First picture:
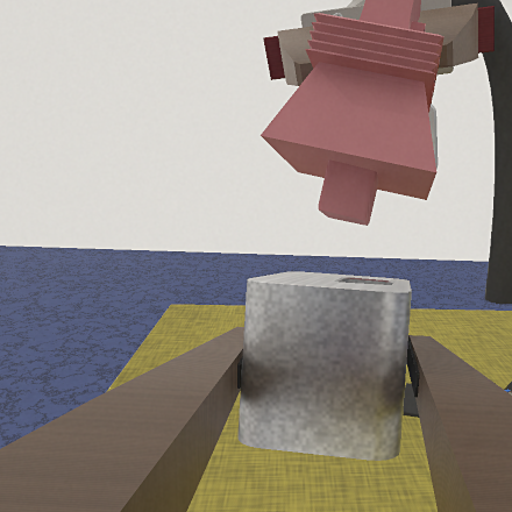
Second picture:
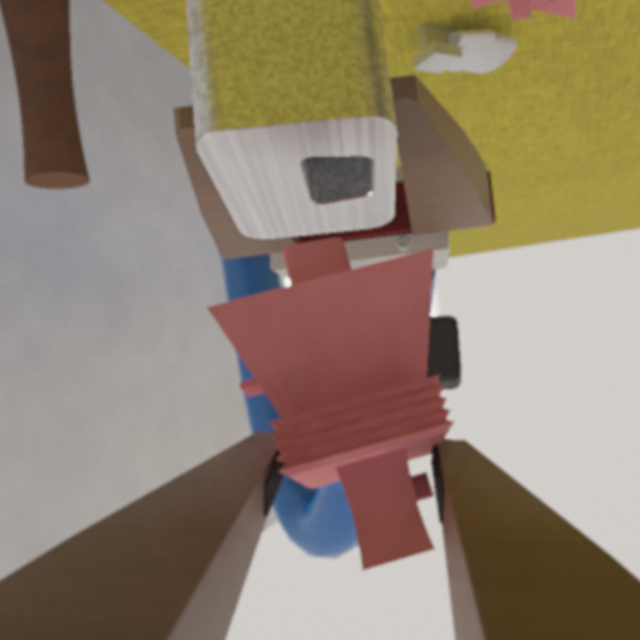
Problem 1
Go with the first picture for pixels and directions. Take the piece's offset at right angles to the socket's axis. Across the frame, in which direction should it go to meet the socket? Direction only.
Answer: right
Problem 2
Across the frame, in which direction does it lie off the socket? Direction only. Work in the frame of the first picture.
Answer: left
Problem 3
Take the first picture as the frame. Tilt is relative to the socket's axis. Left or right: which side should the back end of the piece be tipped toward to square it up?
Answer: Left
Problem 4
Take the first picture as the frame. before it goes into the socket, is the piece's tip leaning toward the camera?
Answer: yes
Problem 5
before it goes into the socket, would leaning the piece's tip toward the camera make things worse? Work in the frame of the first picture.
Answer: yes
